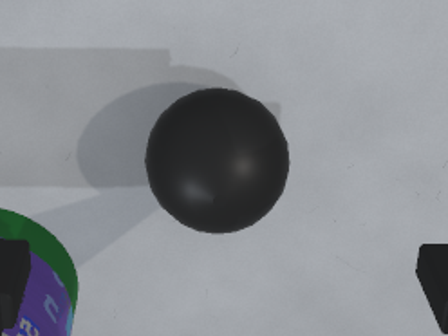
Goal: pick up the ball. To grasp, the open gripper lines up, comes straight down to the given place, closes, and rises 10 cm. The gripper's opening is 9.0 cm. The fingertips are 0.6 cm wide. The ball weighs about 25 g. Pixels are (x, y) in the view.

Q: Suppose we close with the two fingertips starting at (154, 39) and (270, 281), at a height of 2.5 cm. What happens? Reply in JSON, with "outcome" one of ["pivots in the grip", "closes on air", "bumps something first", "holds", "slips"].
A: {"outcome": "holds"}
